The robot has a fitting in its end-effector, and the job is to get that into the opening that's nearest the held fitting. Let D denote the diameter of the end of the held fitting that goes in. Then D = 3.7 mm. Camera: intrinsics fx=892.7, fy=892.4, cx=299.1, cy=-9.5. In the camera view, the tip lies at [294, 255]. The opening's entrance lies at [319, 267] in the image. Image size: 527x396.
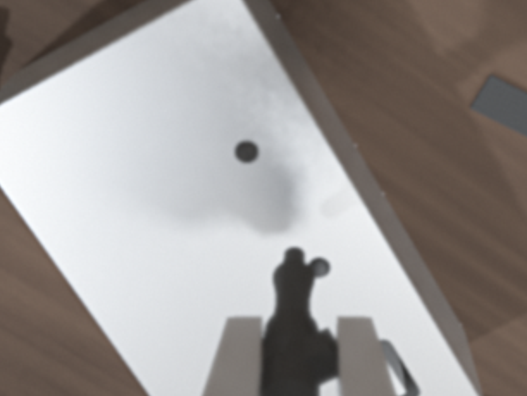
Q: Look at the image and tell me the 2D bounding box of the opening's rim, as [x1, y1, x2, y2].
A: [306, 256, 331, 278]
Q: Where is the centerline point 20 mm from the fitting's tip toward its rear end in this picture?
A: [291, 334]
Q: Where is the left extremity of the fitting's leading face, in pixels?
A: [283, 255]
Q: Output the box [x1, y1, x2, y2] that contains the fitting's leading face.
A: [283, 245, 306, 265]
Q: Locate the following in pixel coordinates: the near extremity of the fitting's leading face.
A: [294, 245]
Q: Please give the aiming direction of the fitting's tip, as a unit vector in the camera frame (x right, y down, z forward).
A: [0.01, -0.26, 0.97]
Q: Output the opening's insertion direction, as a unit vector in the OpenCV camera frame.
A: [0.00, -0.26, 0.97]
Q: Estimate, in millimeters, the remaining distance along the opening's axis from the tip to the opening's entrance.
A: 7 mm
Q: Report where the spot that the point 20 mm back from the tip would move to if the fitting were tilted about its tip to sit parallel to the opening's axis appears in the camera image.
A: [293, 334]
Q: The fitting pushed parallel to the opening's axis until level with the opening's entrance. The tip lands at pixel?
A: [294, 232]
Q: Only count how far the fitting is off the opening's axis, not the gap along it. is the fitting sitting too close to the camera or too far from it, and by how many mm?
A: too close to the camera, 7 mm
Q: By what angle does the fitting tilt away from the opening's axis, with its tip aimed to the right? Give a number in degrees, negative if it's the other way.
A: 1
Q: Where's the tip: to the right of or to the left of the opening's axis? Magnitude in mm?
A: 4 mm left
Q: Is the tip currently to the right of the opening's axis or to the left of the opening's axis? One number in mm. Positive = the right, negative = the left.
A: -4
